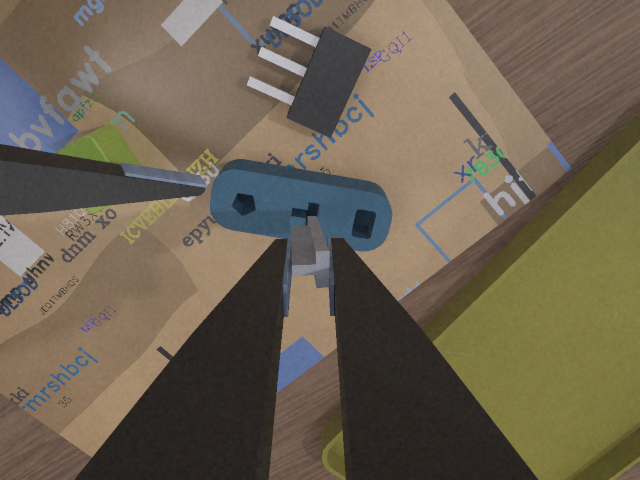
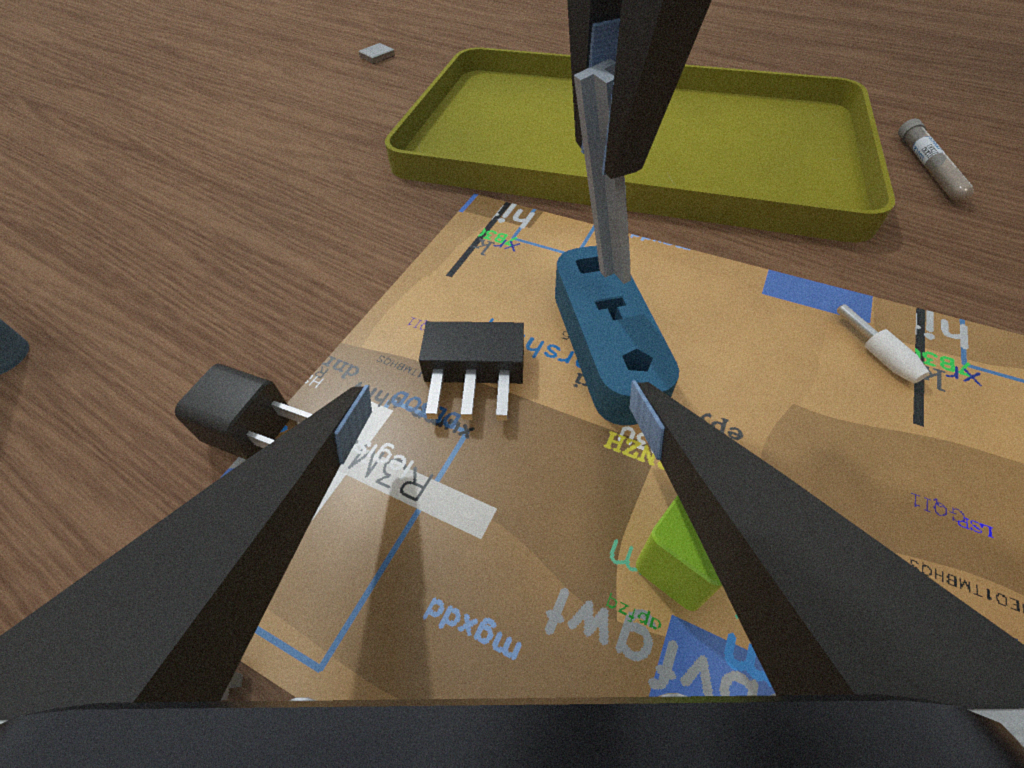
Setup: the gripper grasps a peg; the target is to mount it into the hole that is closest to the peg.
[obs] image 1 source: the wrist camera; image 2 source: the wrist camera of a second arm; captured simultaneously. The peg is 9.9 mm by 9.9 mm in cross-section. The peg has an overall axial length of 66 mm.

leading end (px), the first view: [303, 228]
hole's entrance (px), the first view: [304, 214]
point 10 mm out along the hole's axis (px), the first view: [303, 222]
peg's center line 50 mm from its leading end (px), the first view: [308, 256]
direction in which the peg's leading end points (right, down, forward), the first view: [-0.05, -0.18, 0.98]
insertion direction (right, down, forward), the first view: [0.00, -0.38, 0.92]
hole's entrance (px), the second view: [613, 308]
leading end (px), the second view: [620, 273]
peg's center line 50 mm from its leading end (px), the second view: [607, 136]
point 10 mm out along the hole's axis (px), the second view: [617, 288]
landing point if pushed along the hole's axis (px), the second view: [613, 308]
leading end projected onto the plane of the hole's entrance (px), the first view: [304, 214]

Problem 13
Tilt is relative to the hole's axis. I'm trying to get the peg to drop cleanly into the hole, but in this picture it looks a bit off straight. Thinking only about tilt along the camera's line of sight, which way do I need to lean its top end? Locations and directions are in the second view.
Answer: Away from the camera

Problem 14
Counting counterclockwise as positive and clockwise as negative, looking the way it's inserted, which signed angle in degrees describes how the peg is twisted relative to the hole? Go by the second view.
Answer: 11°

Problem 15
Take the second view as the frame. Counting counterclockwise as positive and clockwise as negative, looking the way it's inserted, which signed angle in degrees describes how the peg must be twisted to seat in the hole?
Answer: -11°

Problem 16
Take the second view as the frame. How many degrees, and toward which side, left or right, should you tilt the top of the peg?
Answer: 11 degrees, right

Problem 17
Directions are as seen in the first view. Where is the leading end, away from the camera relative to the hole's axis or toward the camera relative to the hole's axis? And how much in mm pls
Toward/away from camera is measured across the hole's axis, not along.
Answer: away, 0.1 mm
